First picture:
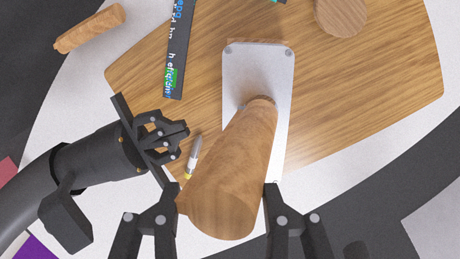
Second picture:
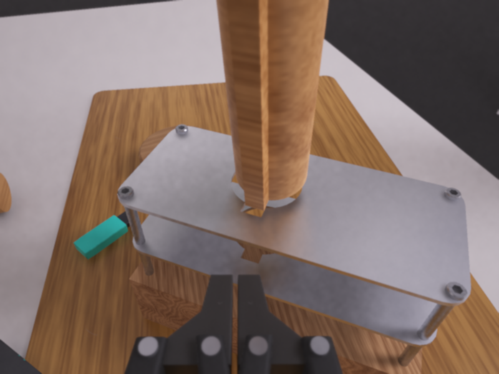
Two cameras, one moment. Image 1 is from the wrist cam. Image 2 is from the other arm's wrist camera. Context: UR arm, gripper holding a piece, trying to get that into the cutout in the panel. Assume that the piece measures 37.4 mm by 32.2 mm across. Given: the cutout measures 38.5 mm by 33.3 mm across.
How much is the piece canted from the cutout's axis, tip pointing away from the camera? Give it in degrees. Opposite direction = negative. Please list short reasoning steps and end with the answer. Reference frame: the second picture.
If it were straight, the piece would be seen about 49° from end-on
It's seen about 40° from end-on
Its rear end leans 49 - 40 = 9° towards the camera, so its tip points away from the camera
Final answer: 9
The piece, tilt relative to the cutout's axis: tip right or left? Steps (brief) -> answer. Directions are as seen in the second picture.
Tip at [271, 171]
50 mm back along its center line: [271, 78]
If it were straight, that would be at [278, 67]
The difference has a component of 6.5 px left
At about 2.84 px/mm, that's 6.5 / 2.84 = 2.3 mm
Its rear end leans asin(2.3 / 50) = 3° that way, so its tip points right
Final answer: Right
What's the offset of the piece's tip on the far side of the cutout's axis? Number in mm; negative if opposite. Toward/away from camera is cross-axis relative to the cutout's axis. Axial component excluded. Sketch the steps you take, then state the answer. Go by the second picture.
The second picture: tip at [271, 171], cutout at [266, 181]
The first picture: tip at [260, 116], cutout at [260, 111]
Let g be the gap along the axis, d the offset away from the second picture's camera, and s the offset to the right in the second picture
s ≈ 1.7 mm
In the second picture it looks 4.7 mm out along the axis: 0.73 g + 0.68 d = 4.7
In the first picture it looks -0.2 mm across the axis (right is positive): 0.99 d + 0.16 s = -0.2
Solving: g = 6.9 mm, d = -0.5 mm
Final answer: -0.5
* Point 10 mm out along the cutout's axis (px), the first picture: [260, 115]
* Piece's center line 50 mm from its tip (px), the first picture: [251, 140]
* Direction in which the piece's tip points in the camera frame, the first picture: [0.26, -0.40, 0.88]
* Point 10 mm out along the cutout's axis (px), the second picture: [267, 165]
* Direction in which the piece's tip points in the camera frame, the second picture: [0.04, 0.62, 0.79]
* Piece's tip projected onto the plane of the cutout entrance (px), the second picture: [270, 182]
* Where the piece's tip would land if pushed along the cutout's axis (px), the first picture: [260, 113]
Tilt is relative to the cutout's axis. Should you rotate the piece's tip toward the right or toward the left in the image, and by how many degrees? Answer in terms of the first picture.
Toward the left, 9°
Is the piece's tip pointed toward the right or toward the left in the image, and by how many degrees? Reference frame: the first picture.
Toward the right, 9°
